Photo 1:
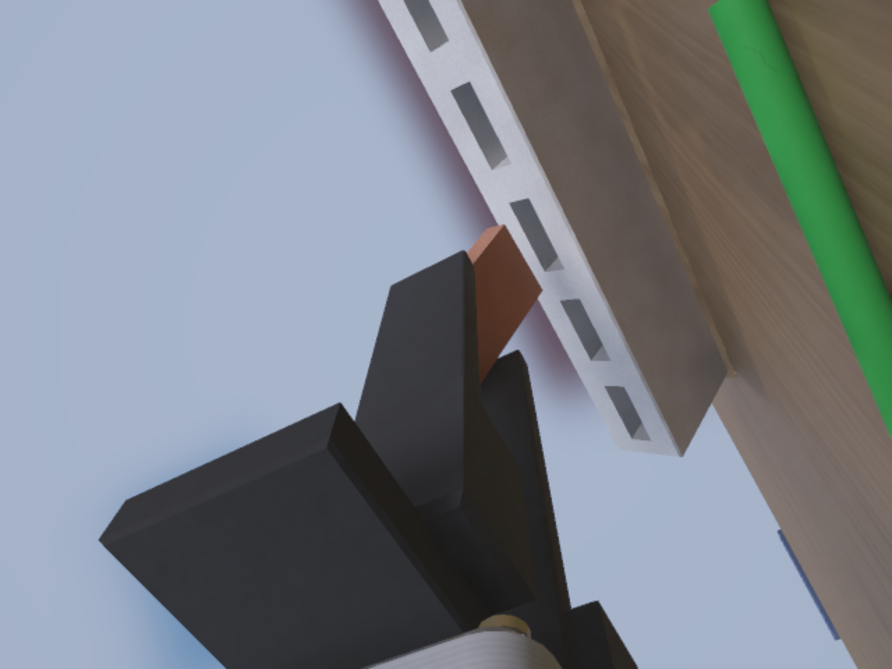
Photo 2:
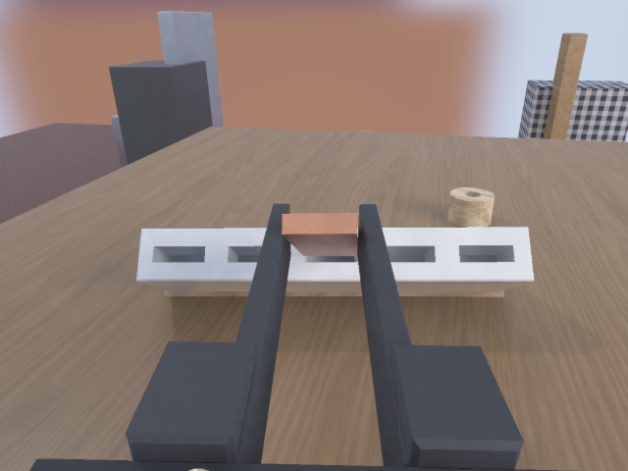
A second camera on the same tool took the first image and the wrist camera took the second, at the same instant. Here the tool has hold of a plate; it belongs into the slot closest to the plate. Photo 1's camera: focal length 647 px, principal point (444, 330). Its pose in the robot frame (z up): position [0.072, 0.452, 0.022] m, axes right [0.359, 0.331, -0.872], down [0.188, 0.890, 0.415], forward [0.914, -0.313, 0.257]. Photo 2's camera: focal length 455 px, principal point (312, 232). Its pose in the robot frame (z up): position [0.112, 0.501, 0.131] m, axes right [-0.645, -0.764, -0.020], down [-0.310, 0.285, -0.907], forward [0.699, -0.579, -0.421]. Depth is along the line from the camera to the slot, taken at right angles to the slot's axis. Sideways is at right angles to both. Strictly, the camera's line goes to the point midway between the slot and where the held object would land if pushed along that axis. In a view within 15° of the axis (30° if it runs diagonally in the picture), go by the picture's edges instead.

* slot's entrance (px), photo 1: (537, 236)
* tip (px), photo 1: (515, 259)
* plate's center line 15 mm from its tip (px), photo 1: (490, 293)
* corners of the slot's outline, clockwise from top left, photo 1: (508, 203), (528, 197), (564, 269), (544, 272)
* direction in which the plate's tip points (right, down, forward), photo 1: [0.50, -0.66, 0.56]
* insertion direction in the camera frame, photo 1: [0.58, -0.62, 0.53]
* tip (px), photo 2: (330, 248)
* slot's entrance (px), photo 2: (330, 254)
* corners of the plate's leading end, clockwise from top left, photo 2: (304, 241), (357, 241), (357, 256), (303, 256)
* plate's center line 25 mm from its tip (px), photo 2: (326, 239)
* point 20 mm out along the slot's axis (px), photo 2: (330, 244)
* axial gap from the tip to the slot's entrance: 0.0119 m
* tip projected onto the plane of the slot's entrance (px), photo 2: (330, 254)
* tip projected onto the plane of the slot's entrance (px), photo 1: (537, 236)

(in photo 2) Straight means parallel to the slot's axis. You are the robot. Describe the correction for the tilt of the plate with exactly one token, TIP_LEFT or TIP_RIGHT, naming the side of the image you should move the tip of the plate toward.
TIP_LEFT

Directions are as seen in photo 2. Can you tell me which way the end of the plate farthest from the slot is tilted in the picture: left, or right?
Left

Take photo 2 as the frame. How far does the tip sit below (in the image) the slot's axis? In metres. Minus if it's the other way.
0.0000

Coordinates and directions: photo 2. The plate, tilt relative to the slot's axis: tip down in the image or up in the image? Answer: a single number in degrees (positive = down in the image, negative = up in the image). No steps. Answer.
-4

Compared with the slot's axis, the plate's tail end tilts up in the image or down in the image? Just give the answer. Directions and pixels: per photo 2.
down
